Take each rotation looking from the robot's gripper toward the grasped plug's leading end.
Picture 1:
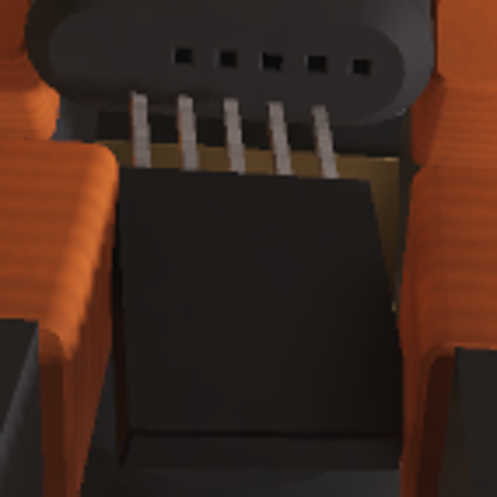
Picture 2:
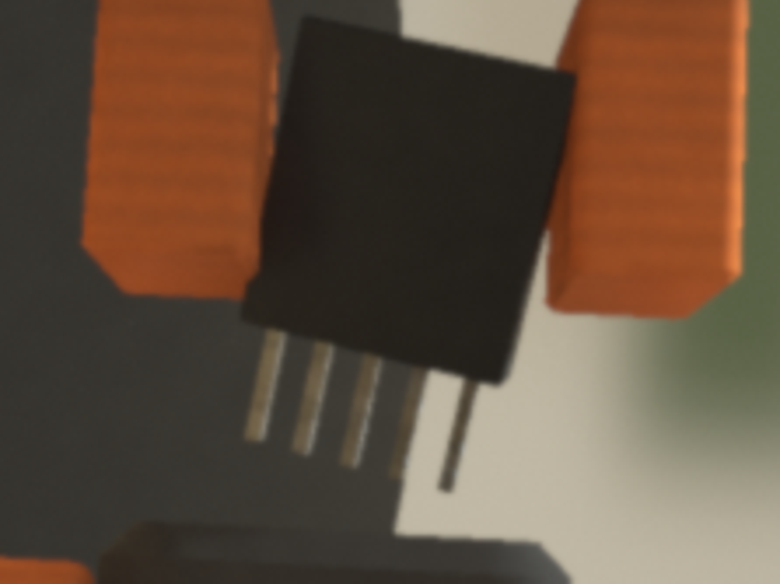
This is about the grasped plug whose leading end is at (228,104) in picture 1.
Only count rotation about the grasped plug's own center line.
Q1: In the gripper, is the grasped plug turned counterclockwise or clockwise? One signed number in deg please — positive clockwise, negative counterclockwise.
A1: 12
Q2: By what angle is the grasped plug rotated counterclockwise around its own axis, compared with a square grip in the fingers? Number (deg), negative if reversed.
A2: -12
